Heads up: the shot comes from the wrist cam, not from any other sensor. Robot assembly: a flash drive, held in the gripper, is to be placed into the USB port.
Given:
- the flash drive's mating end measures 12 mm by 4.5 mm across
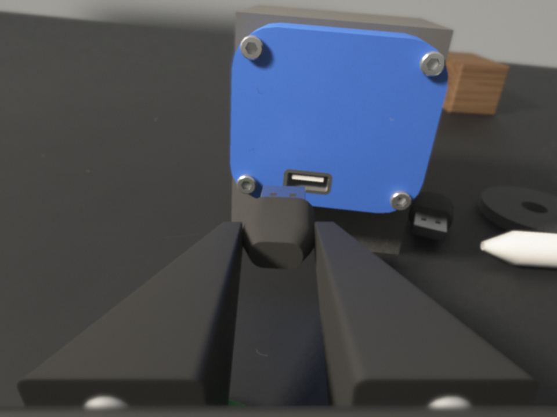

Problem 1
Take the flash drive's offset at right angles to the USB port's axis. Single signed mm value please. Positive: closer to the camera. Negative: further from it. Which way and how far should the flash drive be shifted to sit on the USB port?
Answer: -0.7
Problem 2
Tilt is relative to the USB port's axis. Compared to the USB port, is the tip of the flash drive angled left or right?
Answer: Left.
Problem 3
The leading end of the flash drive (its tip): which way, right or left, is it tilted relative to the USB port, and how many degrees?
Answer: Left, 1.6°
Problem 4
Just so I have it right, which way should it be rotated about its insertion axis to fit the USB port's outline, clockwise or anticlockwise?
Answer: Clockwise
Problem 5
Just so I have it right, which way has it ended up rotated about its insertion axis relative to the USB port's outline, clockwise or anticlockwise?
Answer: Anticlockwise
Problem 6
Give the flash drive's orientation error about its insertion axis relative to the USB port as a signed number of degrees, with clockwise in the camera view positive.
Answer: -4.0°
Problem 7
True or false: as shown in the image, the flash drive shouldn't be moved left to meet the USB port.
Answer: True
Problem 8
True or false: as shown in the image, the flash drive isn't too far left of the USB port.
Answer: False
